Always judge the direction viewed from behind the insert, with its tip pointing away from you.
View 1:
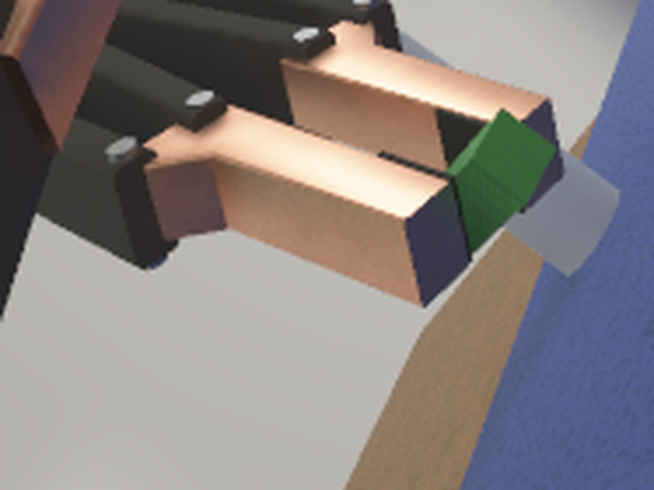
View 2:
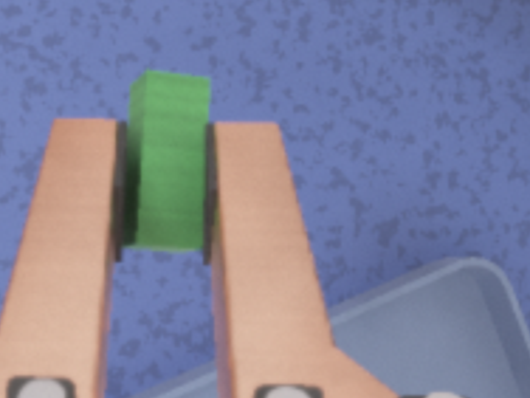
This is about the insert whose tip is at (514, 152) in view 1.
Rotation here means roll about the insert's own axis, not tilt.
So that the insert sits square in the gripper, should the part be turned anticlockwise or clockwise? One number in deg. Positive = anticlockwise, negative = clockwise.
16
